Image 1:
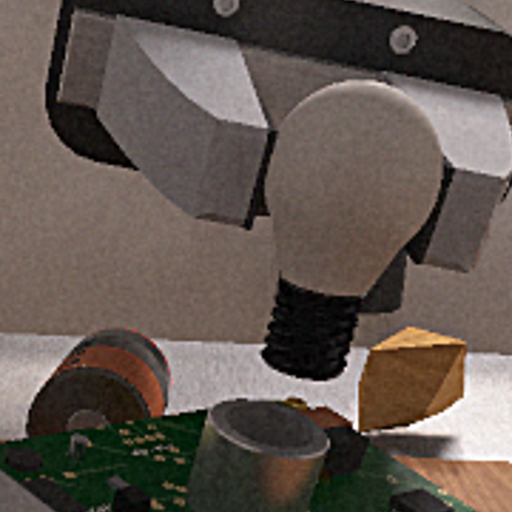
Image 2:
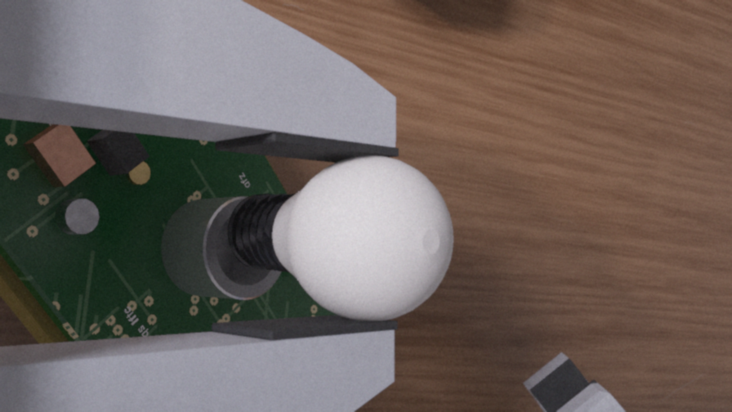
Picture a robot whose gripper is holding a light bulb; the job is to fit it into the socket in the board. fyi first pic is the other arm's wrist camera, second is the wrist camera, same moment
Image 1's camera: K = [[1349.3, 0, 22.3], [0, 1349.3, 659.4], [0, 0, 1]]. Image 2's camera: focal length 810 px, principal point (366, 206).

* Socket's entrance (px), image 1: (269, 426)
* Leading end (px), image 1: (301, 364)
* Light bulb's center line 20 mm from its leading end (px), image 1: (334, 241)
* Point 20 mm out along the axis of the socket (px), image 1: (306, 309)
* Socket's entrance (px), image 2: (247, 247)
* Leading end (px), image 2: (257, 231)
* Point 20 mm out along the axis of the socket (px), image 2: (316, 248)
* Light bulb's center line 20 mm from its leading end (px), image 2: (328, 235)
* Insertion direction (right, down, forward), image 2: [-0.71, 0.03, 0.70]
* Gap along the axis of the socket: 9 mm
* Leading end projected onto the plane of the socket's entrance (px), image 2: (227, 231)
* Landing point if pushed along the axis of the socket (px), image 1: (284, 416)
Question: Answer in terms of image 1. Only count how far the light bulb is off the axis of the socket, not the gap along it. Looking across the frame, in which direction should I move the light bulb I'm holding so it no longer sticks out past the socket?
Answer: To the left.
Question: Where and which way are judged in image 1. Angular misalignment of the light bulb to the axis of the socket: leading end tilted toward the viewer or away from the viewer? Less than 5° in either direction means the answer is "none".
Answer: none
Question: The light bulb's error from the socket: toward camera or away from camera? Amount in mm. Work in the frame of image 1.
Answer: Away from camera, 5 mm.
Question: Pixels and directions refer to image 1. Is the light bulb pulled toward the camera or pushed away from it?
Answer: pushed
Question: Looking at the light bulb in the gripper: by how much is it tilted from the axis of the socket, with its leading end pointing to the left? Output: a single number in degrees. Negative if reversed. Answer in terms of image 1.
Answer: -3
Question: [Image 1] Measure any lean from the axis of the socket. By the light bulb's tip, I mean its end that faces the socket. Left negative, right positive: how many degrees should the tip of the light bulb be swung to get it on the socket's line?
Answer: -3°
